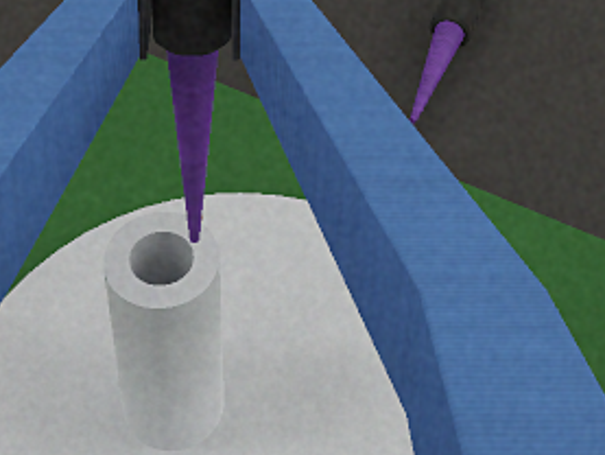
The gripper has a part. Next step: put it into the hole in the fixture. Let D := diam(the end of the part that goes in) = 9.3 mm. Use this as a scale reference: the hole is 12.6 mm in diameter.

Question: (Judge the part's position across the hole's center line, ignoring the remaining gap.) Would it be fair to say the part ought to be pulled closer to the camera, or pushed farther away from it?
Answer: pushed
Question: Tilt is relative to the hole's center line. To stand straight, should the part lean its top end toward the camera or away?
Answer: toward
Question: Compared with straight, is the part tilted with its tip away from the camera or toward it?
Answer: It's tilted with its tip toward the camera.
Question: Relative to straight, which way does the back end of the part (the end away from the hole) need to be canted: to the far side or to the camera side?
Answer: Camera side
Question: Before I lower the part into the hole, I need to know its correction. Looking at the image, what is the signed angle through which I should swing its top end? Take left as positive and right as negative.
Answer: 2°
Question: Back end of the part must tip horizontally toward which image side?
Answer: Left
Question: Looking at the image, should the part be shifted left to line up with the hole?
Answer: Yes
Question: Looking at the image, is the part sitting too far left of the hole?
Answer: No
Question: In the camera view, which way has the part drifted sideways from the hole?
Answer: To the right
